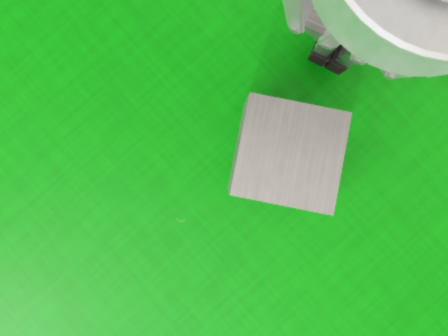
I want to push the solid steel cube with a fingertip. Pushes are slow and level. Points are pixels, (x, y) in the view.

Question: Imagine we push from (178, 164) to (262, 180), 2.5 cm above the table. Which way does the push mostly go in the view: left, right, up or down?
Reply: right

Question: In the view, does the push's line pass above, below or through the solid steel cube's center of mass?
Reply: Below it

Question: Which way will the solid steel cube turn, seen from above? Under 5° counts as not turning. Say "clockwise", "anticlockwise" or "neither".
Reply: anticlockwise
